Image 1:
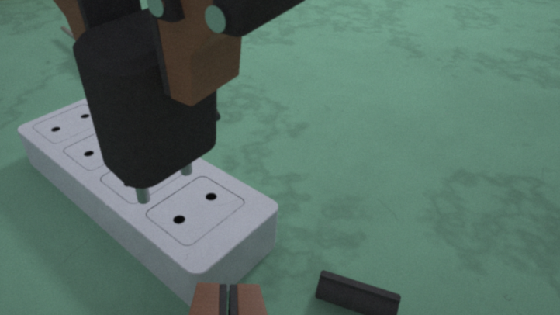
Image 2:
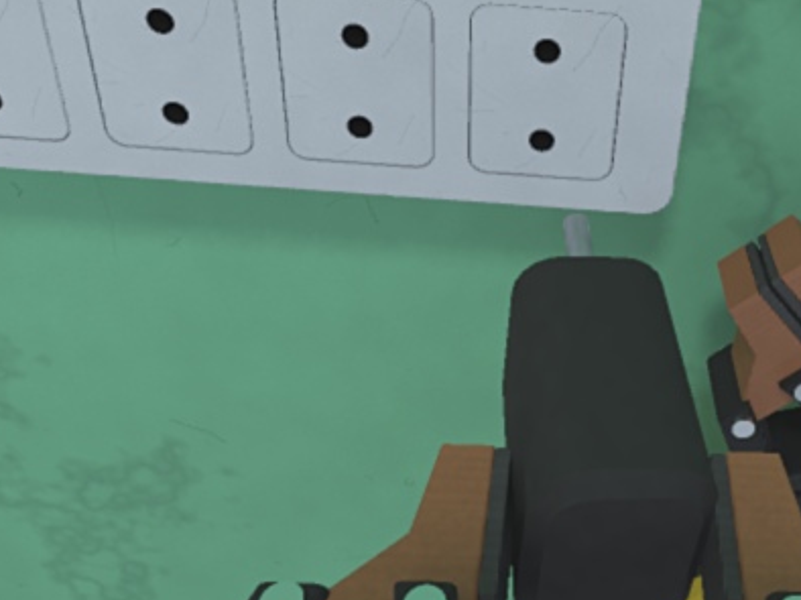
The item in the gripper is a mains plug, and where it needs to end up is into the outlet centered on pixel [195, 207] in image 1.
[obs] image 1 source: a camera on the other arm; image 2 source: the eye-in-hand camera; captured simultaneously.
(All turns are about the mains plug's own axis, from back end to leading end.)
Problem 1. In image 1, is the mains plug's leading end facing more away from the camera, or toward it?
away
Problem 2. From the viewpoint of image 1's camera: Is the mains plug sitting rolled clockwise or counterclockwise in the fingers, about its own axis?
clockwise
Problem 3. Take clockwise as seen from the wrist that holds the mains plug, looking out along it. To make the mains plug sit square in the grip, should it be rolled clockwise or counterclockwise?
counterclockwise
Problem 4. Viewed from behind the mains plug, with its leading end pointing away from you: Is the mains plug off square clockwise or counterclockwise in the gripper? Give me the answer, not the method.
clockwise
